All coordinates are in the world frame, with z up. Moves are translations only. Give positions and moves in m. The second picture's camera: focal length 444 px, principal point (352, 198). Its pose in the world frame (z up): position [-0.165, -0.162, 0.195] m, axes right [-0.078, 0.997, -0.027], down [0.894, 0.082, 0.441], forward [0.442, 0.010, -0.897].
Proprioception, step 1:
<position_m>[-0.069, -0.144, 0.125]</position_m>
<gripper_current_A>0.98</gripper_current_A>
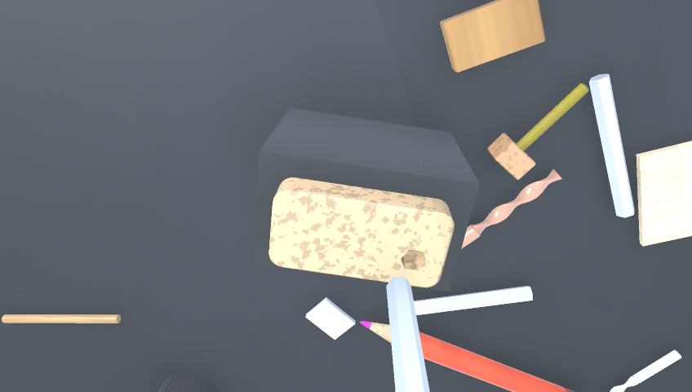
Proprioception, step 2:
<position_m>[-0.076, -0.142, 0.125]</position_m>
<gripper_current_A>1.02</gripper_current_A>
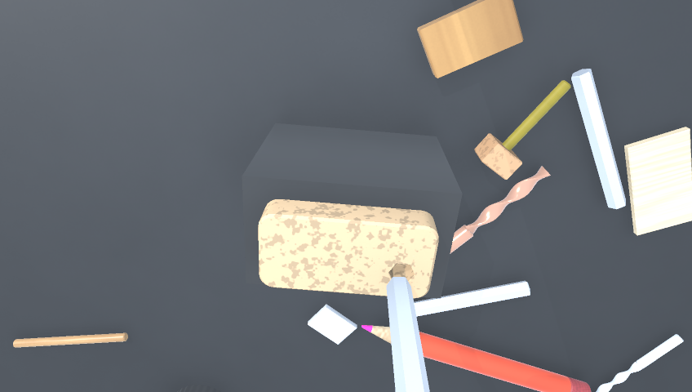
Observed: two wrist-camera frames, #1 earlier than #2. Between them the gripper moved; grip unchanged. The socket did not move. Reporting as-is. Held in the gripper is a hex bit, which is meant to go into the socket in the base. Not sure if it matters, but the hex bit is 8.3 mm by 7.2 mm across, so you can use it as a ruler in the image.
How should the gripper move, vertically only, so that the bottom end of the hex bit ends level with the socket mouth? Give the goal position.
[-0.076, -0.142, 0.123]
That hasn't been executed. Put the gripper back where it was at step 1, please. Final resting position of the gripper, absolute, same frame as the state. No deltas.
[-0.069, -0.144, 0.125]
